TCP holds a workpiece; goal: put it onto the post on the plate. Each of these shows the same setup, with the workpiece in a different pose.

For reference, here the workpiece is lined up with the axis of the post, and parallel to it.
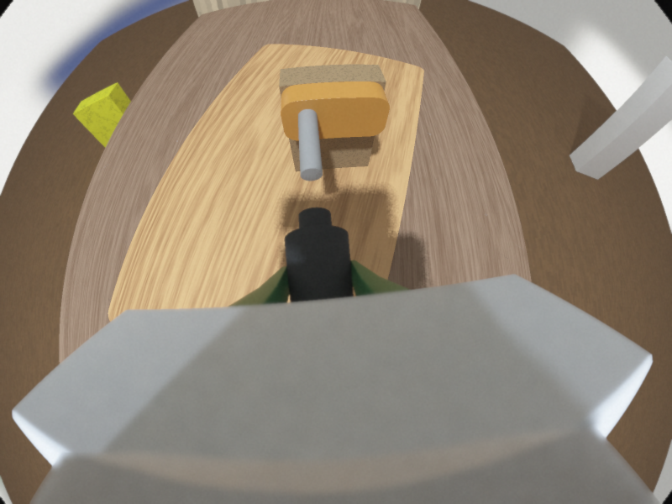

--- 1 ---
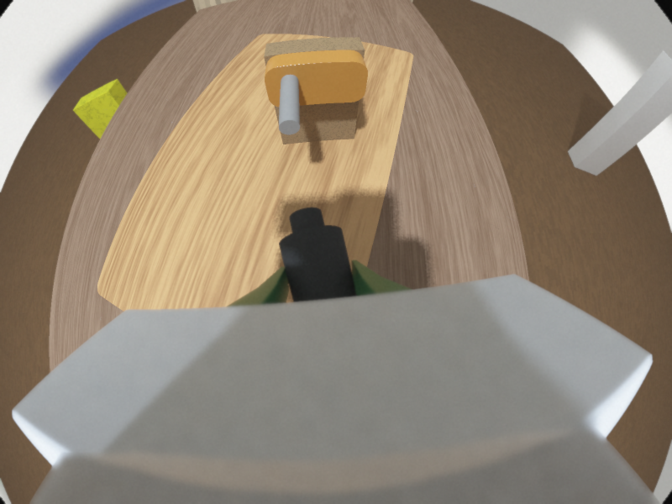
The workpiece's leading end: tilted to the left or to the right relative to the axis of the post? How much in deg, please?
left, 9°
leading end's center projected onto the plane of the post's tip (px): (301, 135)
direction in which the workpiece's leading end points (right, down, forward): [-0.24, -0.95, 0.19]

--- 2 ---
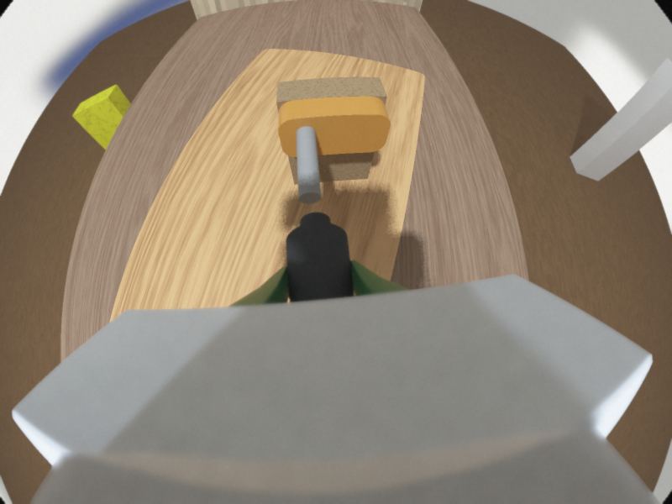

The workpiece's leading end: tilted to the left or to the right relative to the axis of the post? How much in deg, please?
0°
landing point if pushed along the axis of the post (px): (313, 201)
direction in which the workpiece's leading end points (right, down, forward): [-0.10, -0.86, 0.50]

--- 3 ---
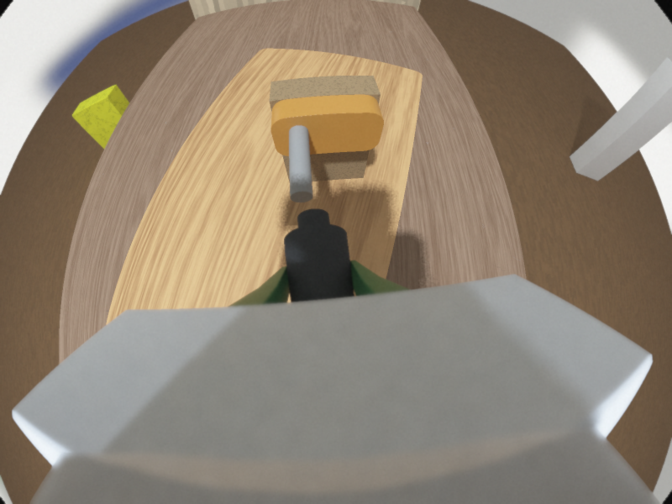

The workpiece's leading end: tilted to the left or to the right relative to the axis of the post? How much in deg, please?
left, 1°
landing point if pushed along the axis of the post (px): (311, 196)
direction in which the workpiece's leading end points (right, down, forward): [-0.13, -0.93, 0.35]

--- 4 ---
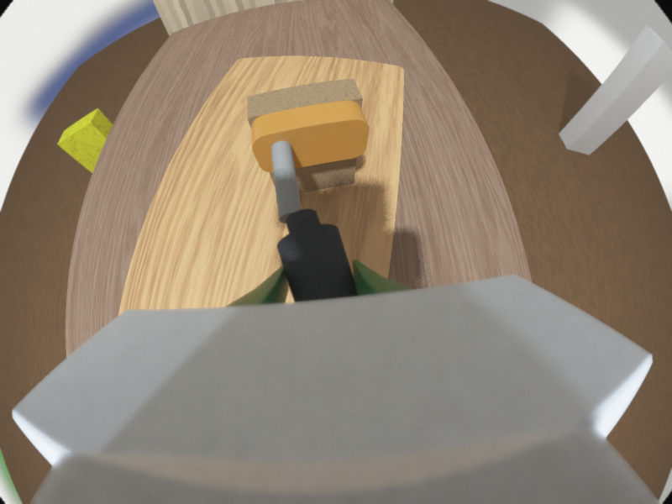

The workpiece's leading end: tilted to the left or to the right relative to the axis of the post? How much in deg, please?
left, 6°
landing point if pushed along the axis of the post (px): (300, 215)
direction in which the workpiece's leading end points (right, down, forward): [-0.31, -0.92, 0.26]

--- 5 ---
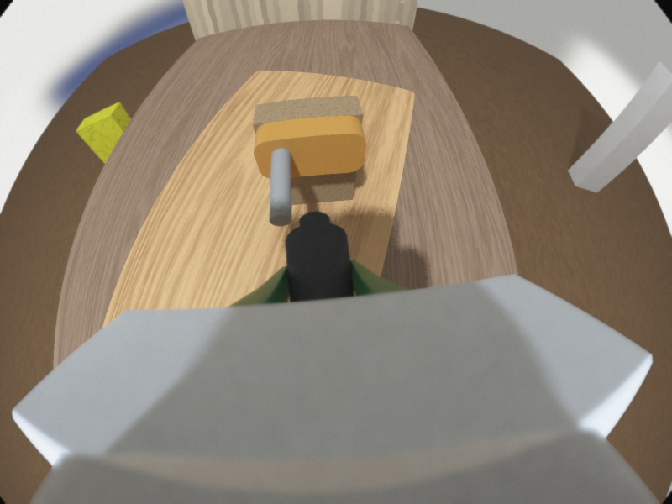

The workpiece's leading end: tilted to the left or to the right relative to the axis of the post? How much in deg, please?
0°
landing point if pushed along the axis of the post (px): (314, 217)
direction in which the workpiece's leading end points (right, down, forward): [-0.11, -0.88, 0.47]

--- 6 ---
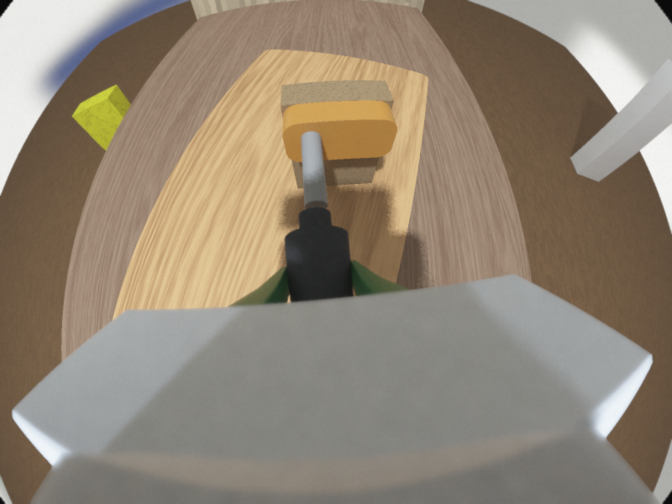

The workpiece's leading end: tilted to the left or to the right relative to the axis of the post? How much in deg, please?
0°
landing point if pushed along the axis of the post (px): (313, 204)
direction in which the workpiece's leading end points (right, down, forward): [-0.10, -0.96, 0.27]
